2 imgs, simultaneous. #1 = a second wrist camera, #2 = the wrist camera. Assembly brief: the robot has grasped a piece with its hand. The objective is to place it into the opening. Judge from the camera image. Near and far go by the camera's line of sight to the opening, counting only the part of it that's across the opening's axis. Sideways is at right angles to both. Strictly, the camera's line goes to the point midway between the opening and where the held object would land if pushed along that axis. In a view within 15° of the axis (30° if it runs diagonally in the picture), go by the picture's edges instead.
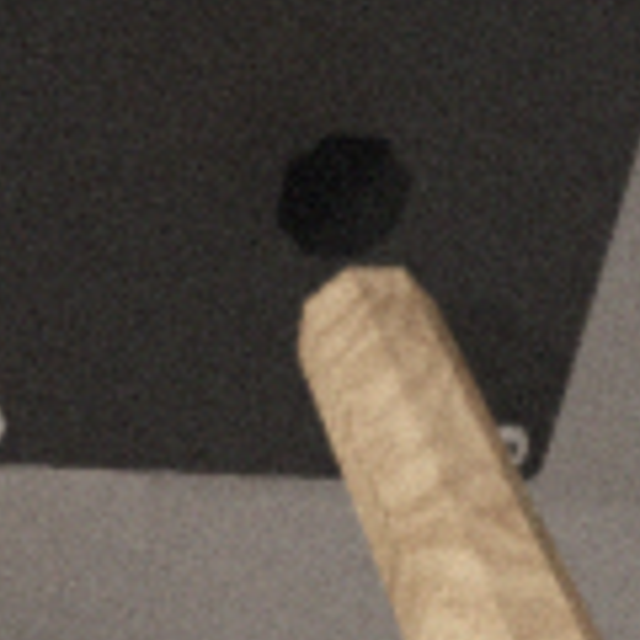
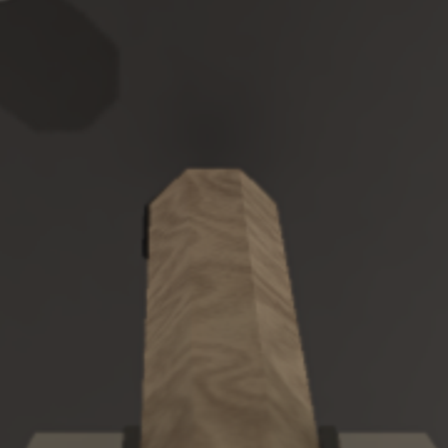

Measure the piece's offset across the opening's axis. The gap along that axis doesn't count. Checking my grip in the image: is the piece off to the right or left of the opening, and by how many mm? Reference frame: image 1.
Left, 3 mm
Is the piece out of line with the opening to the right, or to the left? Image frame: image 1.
left
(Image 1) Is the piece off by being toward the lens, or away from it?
Away from the lens, 4 mm.
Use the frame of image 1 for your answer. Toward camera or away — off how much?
4 mm away from the camera.
